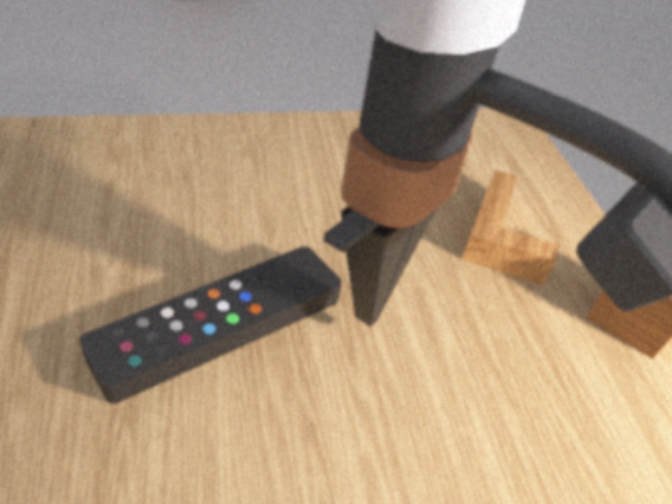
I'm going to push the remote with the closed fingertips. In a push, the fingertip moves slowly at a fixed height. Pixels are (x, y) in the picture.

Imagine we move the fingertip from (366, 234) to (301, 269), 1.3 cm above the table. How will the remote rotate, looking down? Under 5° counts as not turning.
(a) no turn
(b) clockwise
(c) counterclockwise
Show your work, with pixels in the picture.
In the picture, it goes mostly left.
The center of mass is at (217, 317).
The push's line passes through the center of mass.
Pushing left, through the center of mass, slides it with almost no turn.
Answer: a
